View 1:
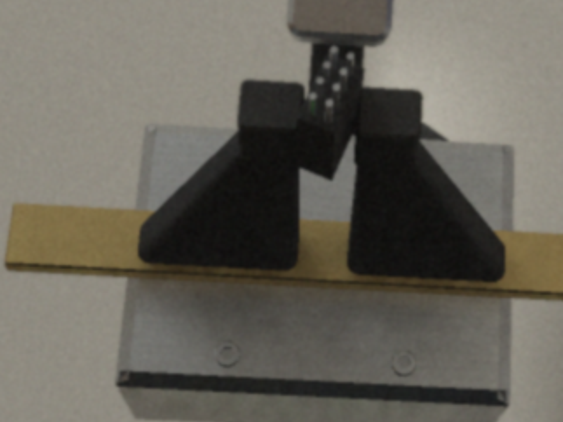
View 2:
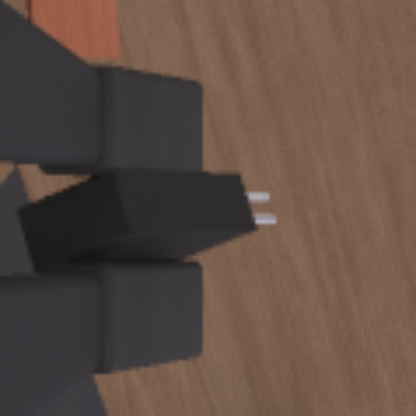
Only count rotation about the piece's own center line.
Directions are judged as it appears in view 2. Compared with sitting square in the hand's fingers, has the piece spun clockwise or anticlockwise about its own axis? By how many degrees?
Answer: anticlockwise, 19 degrees

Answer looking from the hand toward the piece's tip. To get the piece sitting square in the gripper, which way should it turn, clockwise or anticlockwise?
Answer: clockwise

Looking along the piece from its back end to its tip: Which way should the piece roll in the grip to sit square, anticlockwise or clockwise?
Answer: clockwise

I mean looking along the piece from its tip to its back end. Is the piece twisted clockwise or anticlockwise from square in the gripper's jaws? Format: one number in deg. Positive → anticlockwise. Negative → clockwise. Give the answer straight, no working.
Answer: -19
